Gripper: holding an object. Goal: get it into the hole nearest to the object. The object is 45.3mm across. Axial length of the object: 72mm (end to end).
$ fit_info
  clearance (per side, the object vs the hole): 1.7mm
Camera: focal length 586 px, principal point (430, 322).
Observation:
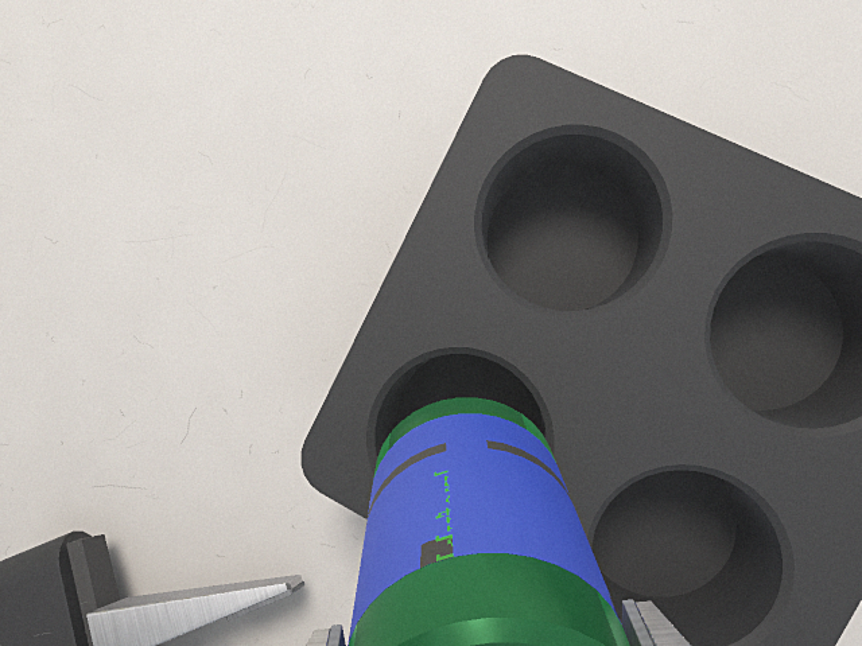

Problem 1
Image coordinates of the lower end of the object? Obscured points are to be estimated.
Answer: (464, 475)

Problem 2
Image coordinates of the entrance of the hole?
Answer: (458, 441)

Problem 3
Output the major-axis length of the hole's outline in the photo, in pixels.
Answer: 176

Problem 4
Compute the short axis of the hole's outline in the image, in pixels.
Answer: 170

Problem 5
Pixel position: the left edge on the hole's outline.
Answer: (373, 438)

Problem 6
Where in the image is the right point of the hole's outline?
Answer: (546, 443)

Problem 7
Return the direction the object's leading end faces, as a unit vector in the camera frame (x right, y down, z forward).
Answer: [-0.01, -0.30, 0.95]

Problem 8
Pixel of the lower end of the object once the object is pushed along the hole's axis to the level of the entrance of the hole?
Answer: (469, 462)

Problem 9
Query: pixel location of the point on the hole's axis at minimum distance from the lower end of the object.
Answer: (452, 452)

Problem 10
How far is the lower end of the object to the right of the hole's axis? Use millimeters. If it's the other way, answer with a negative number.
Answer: 3.0

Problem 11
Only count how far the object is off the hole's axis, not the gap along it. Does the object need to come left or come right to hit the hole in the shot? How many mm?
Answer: Left, 3.0 mm

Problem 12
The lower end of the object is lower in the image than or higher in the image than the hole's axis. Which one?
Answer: lower

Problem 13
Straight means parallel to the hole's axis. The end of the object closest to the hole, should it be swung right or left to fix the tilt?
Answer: It should be swung right.

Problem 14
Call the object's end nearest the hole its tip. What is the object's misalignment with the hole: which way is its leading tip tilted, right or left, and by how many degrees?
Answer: Left, 8 degrees

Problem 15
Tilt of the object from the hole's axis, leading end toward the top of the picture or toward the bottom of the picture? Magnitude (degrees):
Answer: 17 degrees up

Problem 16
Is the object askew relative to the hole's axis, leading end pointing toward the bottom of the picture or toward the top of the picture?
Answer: up
